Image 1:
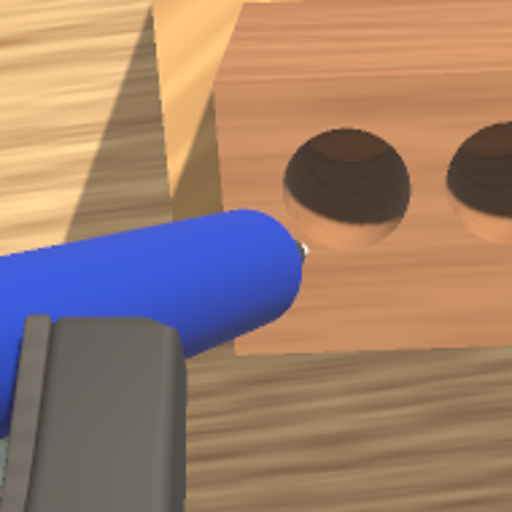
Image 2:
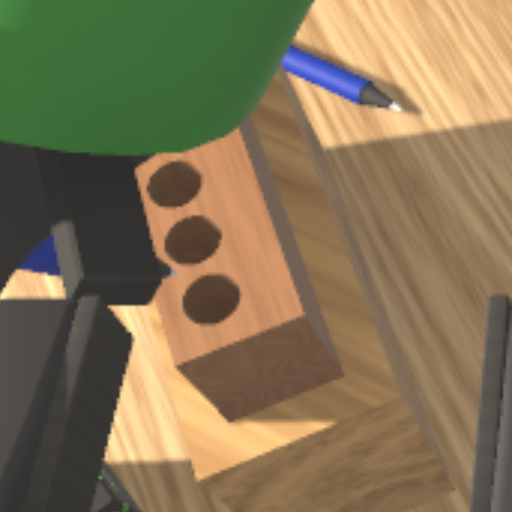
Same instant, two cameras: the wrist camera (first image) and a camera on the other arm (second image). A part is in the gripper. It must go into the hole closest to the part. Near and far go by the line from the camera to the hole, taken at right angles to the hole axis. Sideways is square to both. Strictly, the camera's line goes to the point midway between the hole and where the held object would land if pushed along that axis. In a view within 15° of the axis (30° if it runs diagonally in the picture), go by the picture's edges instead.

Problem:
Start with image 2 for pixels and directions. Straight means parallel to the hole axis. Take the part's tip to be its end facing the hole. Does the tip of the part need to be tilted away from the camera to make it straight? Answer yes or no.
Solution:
no
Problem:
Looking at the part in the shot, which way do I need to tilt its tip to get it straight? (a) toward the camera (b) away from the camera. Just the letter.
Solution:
a
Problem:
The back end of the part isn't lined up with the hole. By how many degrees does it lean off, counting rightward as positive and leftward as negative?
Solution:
-19.4°
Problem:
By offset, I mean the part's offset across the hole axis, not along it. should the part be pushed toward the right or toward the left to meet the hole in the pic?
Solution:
toward the right
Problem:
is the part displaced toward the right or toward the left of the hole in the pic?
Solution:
toward the left
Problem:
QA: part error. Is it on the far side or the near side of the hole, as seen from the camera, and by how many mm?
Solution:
Near side, 2.7 mm
